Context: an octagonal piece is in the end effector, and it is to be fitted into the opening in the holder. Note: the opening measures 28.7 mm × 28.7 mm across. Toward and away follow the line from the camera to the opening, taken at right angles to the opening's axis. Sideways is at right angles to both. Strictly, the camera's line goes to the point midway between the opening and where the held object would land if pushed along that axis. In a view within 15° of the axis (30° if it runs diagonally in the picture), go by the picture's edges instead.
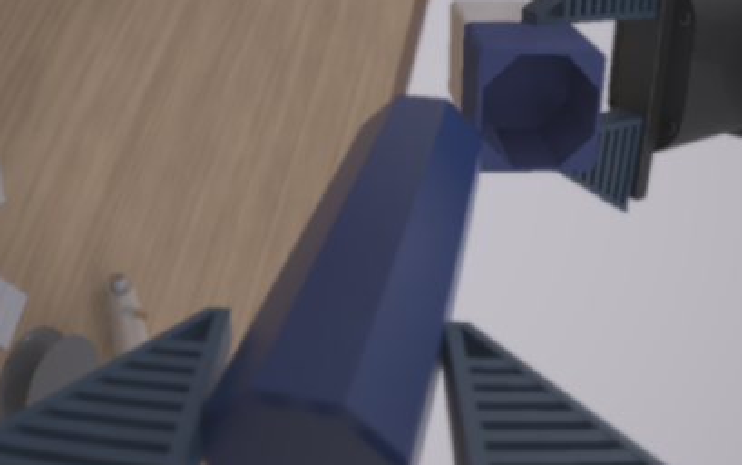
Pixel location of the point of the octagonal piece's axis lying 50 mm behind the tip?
(376, 275)
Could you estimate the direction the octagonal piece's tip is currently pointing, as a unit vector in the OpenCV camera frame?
[0.26, -0.45, 0.86]
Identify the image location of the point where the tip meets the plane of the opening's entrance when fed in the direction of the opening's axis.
(418, 130)
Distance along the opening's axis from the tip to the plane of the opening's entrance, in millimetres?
12.2 mm
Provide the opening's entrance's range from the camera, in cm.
18.4 cm
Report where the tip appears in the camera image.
(421, 150)
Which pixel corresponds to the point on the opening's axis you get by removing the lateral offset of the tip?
(551, 131)
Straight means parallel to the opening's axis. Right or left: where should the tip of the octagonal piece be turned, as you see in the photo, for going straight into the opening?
left
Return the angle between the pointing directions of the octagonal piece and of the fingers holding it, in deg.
13.5°
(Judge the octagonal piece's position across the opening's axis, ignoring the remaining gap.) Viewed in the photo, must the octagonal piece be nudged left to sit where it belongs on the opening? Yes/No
No
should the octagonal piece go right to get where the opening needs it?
yes
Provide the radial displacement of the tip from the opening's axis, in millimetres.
29.7 mm
